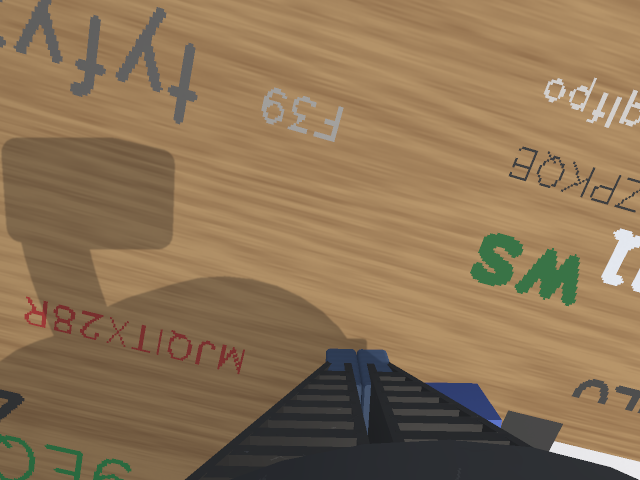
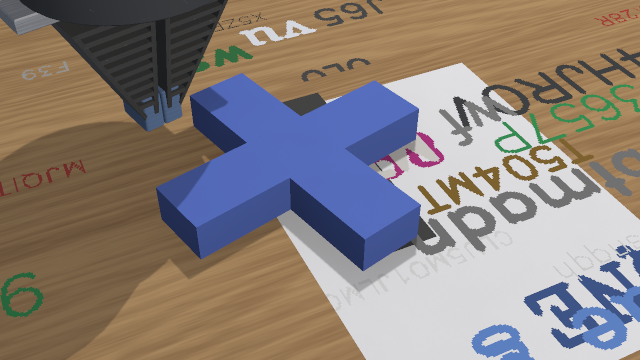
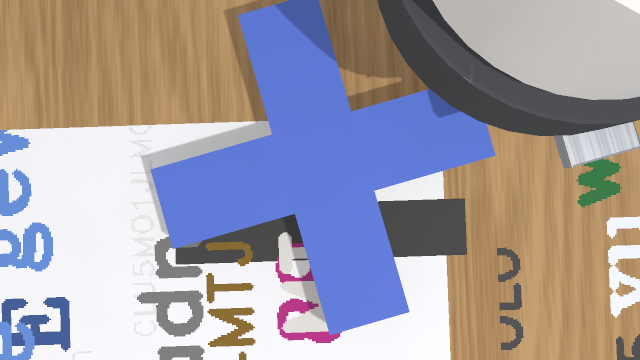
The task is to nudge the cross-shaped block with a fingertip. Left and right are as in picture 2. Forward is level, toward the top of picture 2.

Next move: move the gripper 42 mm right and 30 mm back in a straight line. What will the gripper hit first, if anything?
The cross-shaped block
